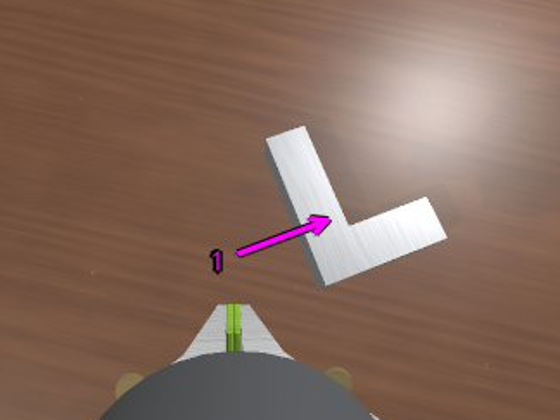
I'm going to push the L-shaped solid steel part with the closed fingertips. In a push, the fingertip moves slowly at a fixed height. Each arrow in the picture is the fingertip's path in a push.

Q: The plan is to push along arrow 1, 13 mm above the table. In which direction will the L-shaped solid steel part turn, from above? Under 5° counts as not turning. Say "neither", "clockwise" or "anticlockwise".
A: neither
